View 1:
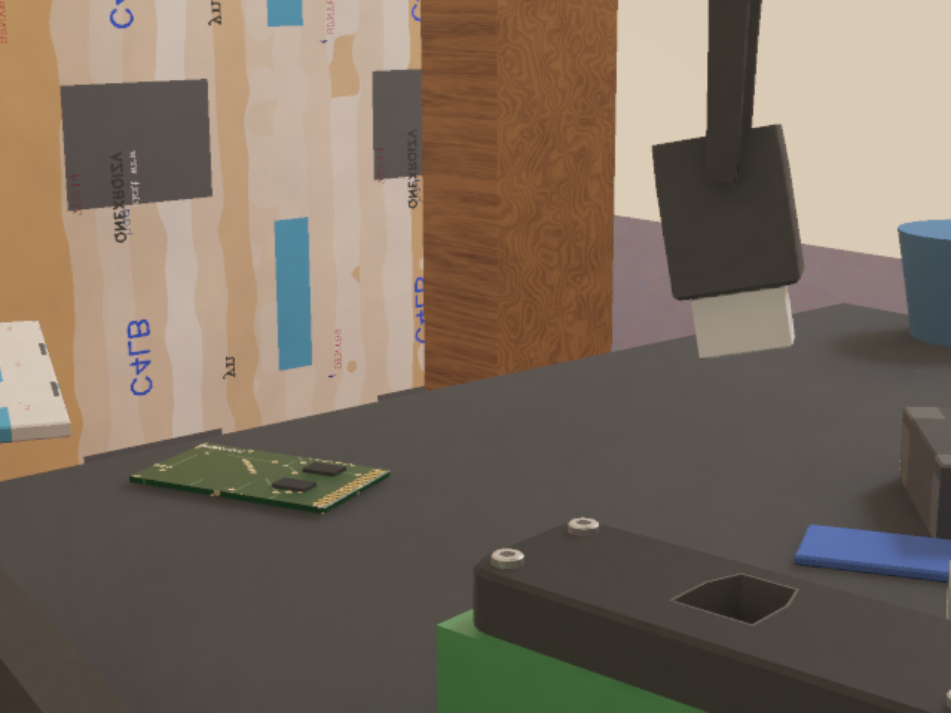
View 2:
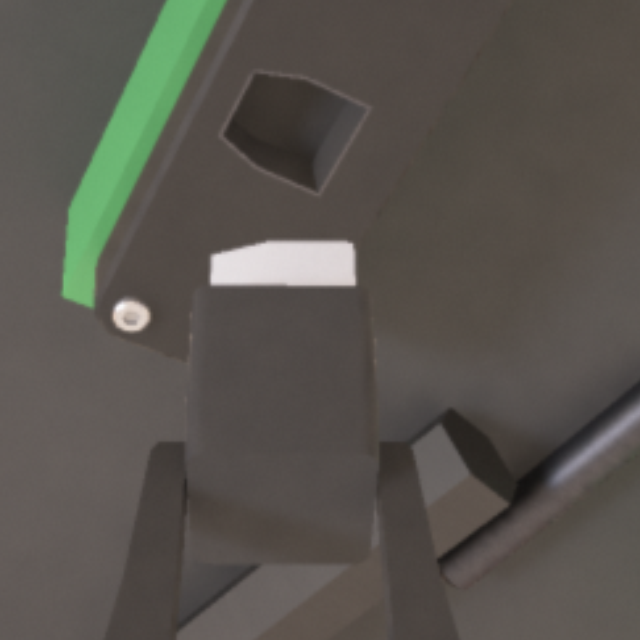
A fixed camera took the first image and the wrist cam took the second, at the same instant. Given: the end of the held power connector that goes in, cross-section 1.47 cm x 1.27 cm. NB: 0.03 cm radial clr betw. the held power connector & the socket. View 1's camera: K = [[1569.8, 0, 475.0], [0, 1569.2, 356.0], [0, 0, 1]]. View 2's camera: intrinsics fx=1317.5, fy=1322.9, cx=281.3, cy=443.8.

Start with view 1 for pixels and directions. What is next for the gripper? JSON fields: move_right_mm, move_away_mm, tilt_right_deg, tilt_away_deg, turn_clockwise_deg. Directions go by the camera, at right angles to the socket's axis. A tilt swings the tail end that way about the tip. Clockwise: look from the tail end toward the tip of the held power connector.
{"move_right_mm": 0.1, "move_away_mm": -4.3, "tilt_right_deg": 11, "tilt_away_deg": -6, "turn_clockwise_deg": 28}
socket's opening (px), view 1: [740, 597]
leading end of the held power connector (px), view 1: [749, 346]
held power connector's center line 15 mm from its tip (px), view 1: [733, 241]
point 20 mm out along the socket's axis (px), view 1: [745, 464]
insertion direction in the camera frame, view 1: [0.00, 0.97, 0.23]
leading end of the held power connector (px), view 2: [281, 285]
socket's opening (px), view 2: [291, 128]
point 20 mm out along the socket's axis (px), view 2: [306, 205]
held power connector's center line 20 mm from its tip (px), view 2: [281, 427]
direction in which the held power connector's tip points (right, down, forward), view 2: [0.00, -0.77, 0.64]
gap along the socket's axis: 36.3 mm
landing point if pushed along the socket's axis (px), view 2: [258, 132]
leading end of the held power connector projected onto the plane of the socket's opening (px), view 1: [740, 586]

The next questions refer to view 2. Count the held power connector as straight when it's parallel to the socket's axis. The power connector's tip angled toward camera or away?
toward

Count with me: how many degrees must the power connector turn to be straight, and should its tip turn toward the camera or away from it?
10 degrees, away from the camera.
